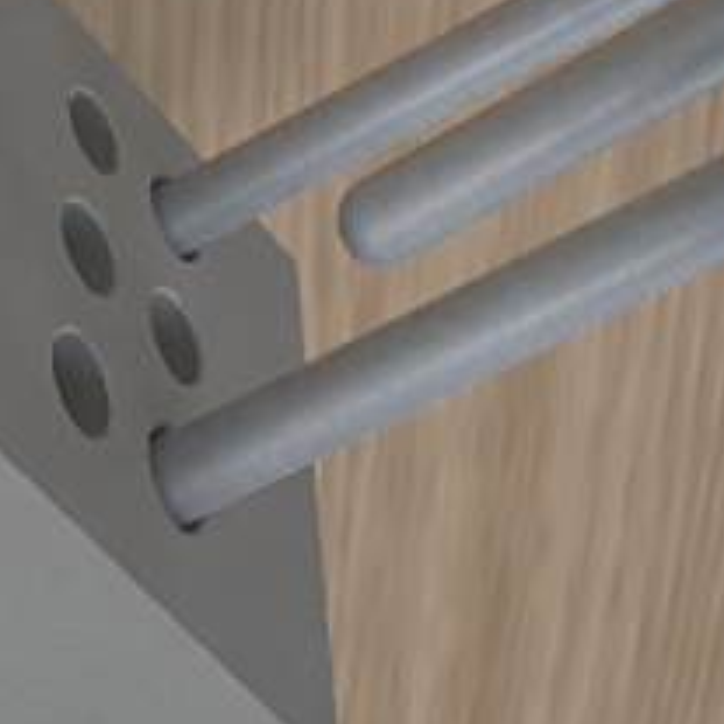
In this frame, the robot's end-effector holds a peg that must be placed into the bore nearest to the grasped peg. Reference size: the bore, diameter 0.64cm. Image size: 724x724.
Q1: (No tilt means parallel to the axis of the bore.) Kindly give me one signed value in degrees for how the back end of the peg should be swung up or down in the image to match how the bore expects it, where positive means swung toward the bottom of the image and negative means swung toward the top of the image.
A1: +1.8°
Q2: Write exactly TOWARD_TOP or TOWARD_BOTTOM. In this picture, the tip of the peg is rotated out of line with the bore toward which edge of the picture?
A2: TOWARD_BOTTOM
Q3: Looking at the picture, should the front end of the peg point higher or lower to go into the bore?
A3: higher
